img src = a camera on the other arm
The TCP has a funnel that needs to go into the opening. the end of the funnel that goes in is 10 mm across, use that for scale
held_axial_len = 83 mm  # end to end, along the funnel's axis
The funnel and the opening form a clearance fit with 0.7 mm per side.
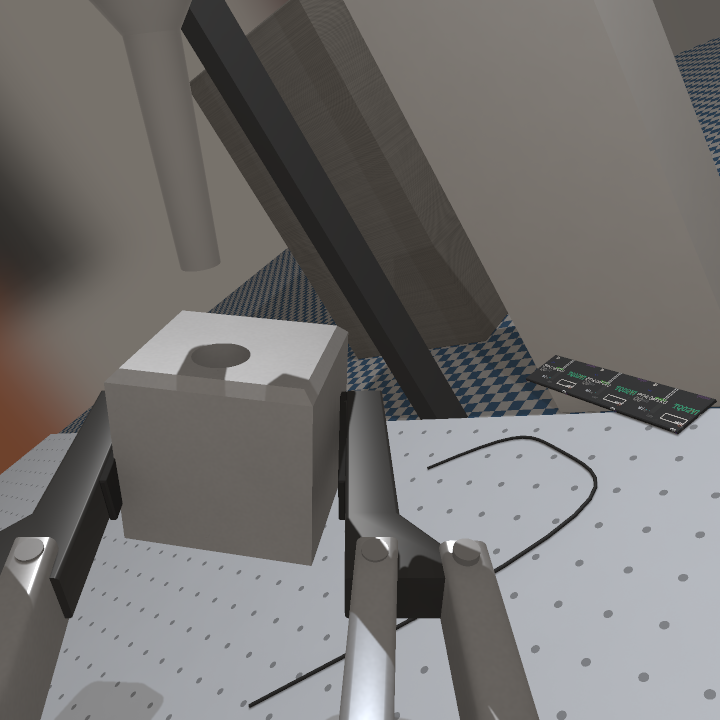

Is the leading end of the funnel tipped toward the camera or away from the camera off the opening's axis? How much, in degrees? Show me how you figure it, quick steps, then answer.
Leading end at (200, 264)
30 mm back along its center line: (167, 107)
If it were straight, that would be at (190, 106)
The difference has a component of 0.6 px away from the camera
At about 0.62 px/mm, that's 0.6 / 0.62 = 1.0 mm
Its tail end leans asin(1.0 / 30) = 2° that way, so its leading end points toward the camera
Answer: Toward, 2 degrees

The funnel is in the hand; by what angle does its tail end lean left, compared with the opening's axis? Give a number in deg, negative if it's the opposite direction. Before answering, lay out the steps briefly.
Leading end at (200, 264)
30 mm back along its center line: (167, 107)
If it were straight, that would be at (190, 106)
The difference has a component of 23.7 px left
At about 5.67 px/mm, that's 23.7 / 5.67 = 4.2 mm
Its tail end leans asin(4.2 / 30) = 8° that way, so its leading end points right
Answer: 8

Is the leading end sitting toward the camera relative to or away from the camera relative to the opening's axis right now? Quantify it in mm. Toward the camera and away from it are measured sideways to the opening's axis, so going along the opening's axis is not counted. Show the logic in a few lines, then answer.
Leading end at (200, 264), opening at (221, 355)
Gap along the axis ≈ 15.1 mm
Pushed straight in, it lands at (205, 334)
Its miss has a component of 21.6 px away from the camera
Scale that way ≈ 2.03 px/mm
Offset = 21.6 / 2.03 = 10.6 mm
Answer: Away, 10.6 mm
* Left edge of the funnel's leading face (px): (180, 268)
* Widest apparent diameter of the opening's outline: 59 px
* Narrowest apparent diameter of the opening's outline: 25 px
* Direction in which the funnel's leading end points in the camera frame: [0.11, 0.90, 0.42]
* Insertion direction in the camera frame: [-0.03, 0.91, 0.42]
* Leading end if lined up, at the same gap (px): (217, 282)
